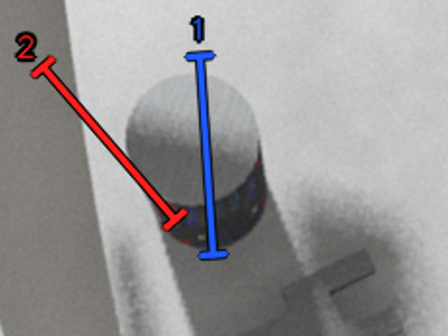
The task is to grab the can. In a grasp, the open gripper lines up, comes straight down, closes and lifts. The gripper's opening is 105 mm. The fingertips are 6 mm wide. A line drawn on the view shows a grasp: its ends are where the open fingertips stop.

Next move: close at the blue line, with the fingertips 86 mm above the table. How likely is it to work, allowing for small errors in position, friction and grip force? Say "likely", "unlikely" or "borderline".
likely
